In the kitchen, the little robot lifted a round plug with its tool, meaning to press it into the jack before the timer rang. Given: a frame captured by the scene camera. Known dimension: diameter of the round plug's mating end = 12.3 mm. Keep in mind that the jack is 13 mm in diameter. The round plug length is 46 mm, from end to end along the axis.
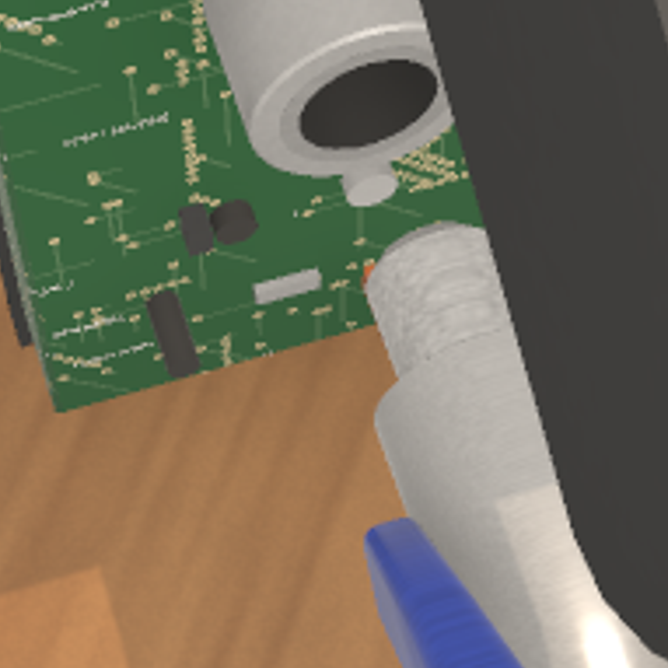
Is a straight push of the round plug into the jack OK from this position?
Yes. It's lined up and straight, so slide it straight in.
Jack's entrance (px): x=368, y=105
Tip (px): x=426, y=251
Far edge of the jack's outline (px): x=382, y=140
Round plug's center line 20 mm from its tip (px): x=504, y=450
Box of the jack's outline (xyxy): [298, 59, 437, 149]
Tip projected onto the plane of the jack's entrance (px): x=369, y=103
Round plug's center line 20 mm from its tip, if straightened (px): x=504, y=450
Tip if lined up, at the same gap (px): x=426, y=252
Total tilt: 0°
